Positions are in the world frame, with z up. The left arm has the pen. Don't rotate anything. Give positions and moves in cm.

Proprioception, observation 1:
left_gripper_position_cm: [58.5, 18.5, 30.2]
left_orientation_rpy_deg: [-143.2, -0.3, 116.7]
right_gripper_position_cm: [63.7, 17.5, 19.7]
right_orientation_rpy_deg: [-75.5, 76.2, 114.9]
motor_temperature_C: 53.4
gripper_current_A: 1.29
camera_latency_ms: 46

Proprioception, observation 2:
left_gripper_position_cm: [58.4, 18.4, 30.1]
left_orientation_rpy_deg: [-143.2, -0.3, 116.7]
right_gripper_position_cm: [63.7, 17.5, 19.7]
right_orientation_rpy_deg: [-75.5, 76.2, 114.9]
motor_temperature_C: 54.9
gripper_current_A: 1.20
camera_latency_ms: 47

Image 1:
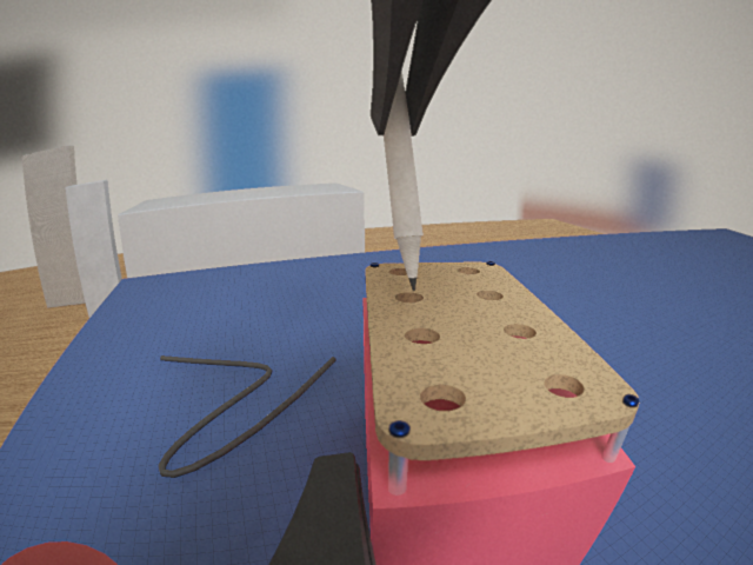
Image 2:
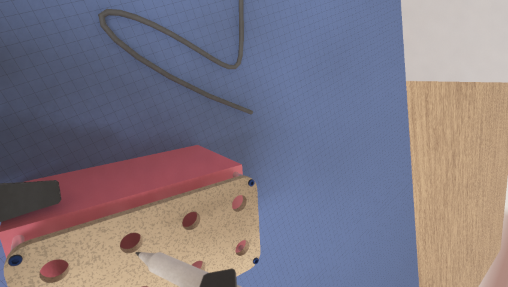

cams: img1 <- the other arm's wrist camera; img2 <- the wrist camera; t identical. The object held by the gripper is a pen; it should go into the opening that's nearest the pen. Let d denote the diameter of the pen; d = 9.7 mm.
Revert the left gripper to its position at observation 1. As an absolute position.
[58.5, 18.5, 30.2]
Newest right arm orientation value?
[-75.5, 76.2, 114.9]
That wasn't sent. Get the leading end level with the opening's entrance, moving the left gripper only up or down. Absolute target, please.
[58.4, 18.4, 28.3]
